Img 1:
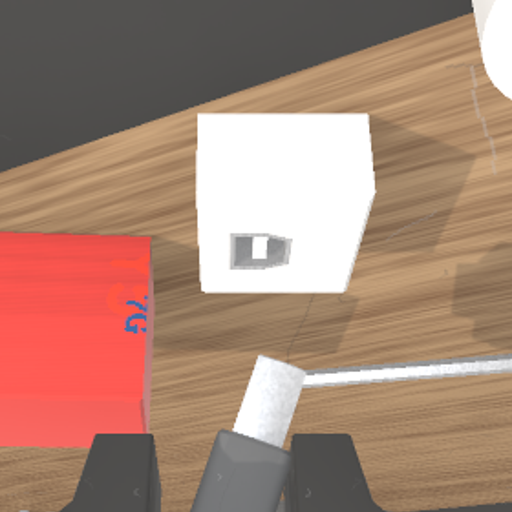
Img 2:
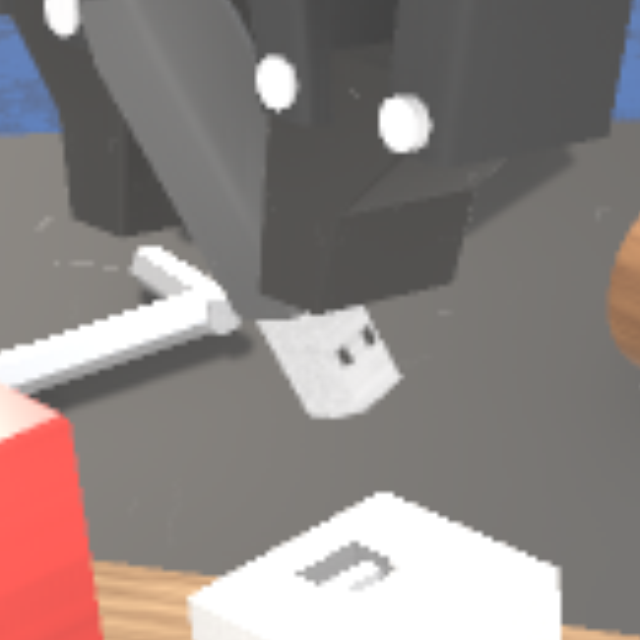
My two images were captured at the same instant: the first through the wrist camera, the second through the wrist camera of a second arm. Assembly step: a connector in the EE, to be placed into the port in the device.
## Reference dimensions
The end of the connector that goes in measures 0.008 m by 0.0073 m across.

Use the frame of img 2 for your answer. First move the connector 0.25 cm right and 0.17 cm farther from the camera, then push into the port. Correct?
No. That move goes the wrong way. Swing the connector's back end 23° right and 5° closer to the camera, pivoting on its tip. Move the connector 0.25 cm left and 0.17 cm farther from the camera. Then slide it straight in.
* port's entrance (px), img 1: [259, 251]
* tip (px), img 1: [282, 366]
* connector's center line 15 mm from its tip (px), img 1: [250, 462]
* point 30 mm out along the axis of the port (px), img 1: [263, 428]
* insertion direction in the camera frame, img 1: [0.00, -0.91, 0.41]
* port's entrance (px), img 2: [350, 570]
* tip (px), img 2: [360, 395]
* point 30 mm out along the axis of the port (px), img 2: [326, 301]
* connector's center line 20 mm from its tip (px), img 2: [263, 218]
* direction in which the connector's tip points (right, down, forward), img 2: [0.41, 0.76, 0.51]
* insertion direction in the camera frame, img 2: [0.02, 0.80, 0.60]
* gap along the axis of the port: 2.06 cm
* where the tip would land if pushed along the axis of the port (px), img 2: [375, 576]
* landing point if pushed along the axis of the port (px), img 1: [278, 249]

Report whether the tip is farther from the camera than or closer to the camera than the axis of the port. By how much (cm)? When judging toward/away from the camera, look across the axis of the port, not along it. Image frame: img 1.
0.06 cm closer

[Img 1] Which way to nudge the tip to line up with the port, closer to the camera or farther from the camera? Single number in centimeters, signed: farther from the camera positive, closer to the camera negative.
+0.06
